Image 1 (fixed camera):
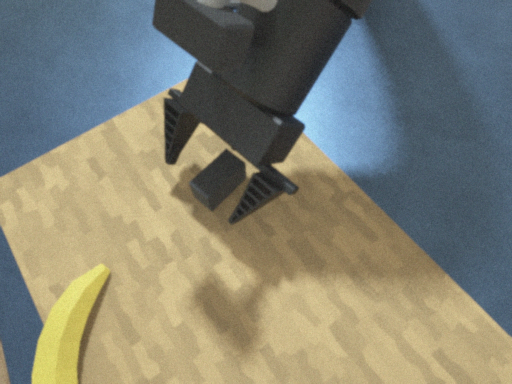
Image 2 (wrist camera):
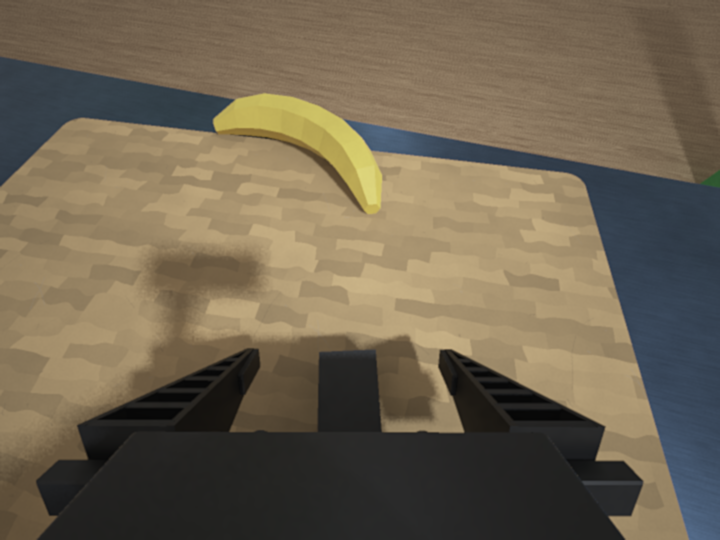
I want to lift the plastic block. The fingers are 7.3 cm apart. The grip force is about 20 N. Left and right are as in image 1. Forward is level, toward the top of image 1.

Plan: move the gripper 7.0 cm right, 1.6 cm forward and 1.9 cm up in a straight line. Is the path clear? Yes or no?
Yes
